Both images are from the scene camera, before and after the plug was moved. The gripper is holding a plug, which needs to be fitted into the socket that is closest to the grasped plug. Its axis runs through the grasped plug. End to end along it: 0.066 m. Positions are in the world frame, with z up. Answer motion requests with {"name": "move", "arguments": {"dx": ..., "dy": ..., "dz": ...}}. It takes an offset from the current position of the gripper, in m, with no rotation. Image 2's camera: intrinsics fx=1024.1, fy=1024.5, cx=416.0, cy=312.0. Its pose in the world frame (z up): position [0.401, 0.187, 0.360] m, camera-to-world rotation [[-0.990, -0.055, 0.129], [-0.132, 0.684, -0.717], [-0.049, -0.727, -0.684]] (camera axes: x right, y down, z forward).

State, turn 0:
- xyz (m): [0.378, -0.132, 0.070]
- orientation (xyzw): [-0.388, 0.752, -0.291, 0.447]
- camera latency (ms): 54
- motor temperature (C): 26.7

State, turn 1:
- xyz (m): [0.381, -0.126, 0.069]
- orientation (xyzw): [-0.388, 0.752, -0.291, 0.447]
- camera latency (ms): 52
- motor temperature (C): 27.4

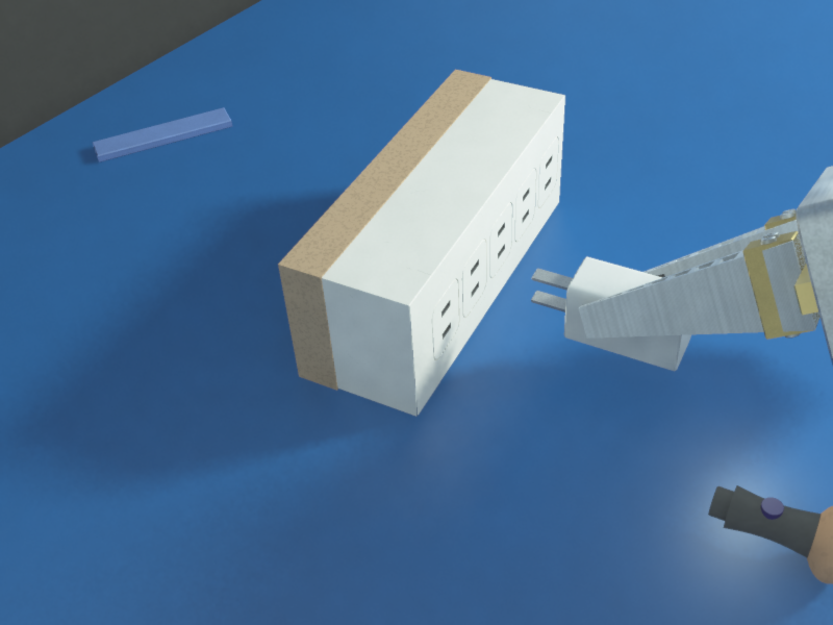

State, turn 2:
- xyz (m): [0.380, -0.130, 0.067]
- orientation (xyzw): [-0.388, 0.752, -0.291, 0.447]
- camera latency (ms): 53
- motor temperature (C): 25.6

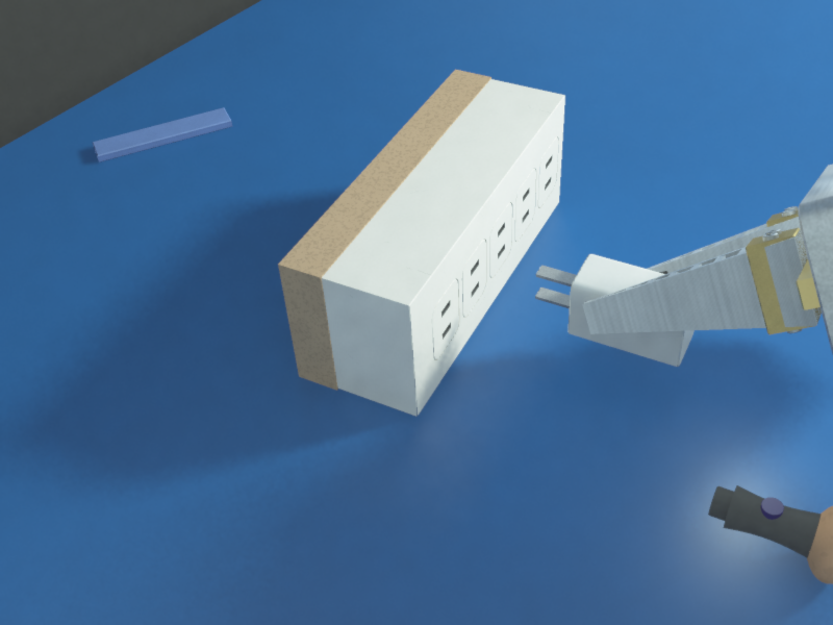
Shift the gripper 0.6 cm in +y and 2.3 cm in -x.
{"name": "move", "arguments": {"dx": -0.023, "dy": 0.006, "dz": 0.000}}

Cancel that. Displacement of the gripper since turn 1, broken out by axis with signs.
[-0.001, -0.004, -0.002]

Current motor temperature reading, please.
25.6 C
